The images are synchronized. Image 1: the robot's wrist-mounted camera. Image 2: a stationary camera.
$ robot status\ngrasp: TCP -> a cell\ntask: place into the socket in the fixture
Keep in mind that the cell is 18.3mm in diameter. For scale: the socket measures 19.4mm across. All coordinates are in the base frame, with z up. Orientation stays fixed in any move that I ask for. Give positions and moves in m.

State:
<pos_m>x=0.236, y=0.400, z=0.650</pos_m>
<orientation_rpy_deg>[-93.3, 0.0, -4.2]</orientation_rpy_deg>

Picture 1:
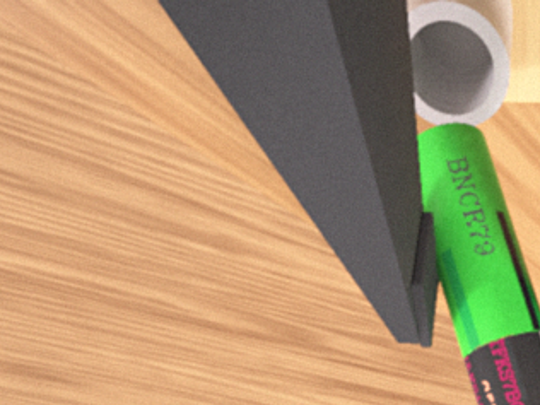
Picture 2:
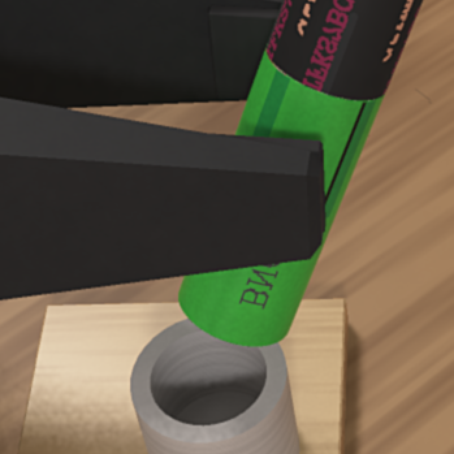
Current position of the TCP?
x=0.236, y=0.400, z=0.650
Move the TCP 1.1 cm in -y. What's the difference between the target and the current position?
x=0.000, y=-0.011, z=0.000
